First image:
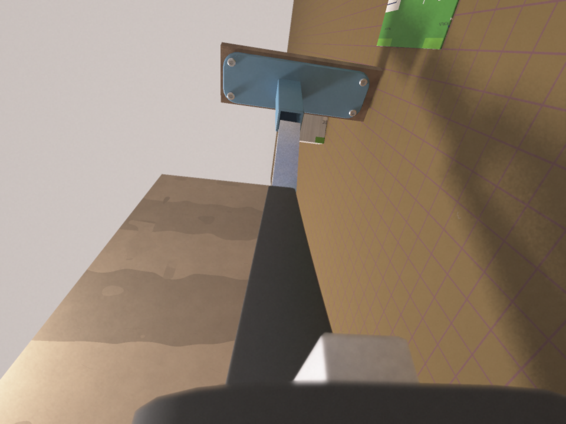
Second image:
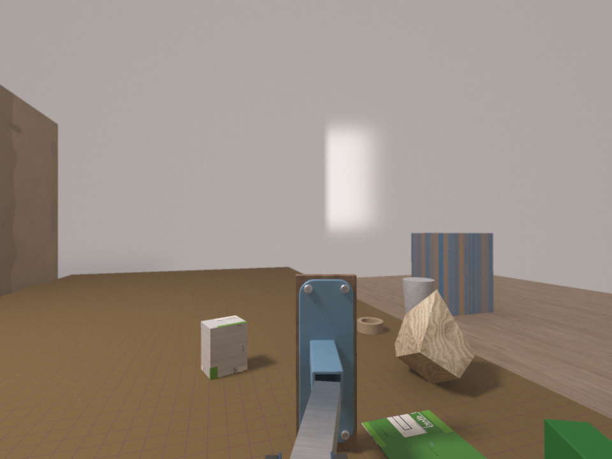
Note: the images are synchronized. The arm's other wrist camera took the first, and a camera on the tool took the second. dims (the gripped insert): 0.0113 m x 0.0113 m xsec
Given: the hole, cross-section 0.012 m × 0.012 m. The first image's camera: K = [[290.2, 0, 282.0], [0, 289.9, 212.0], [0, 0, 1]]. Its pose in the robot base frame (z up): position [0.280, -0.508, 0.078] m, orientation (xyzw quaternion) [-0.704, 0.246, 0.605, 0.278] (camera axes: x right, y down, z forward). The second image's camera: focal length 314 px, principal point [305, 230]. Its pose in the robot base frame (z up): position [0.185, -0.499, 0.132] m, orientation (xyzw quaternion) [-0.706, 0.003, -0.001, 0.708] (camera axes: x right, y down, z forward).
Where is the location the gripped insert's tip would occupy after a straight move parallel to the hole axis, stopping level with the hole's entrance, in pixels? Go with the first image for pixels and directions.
[288, 122]

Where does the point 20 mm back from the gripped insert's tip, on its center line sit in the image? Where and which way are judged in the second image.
[322, 418]

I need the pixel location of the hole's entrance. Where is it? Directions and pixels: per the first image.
[289, 121]

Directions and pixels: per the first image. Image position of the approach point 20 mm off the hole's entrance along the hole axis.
[290, 141]

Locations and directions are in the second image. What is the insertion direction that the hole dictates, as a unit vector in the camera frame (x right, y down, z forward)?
[-0.01, 0.00, 1.00]

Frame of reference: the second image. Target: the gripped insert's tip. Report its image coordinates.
[327, 394]

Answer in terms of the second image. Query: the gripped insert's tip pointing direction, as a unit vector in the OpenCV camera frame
[0.16, 0.06, 0.99]

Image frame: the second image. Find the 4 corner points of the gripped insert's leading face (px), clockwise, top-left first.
[314, 380], [340, 381], [340, 408], [315, 406]

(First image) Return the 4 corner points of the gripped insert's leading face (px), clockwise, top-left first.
[280, 119], [300, 122], [296, 138], [277, 135]

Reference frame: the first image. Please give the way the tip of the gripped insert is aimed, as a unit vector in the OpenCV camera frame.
[0.07, -0.82, 0.57]

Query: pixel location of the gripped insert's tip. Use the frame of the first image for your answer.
[288, 129]

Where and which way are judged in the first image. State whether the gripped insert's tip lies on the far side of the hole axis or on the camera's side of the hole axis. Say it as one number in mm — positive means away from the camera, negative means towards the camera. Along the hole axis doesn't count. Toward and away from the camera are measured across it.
0.6

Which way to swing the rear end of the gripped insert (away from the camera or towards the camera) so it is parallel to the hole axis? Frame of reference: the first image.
towards

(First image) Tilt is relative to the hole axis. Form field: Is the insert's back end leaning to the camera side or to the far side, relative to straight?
The back end leans 9° to the far side.

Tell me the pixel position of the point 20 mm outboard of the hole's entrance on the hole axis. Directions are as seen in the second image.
[331, 412]

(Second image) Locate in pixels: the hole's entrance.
[327, 387]

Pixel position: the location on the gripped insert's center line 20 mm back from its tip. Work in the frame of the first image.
[286, 154]

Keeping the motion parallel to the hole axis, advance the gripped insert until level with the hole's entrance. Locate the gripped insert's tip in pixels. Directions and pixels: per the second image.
[326, 386]

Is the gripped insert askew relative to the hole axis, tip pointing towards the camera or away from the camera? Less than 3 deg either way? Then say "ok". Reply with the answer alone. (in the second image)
away

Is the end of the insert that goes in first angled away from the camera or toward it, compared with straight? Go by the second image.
away
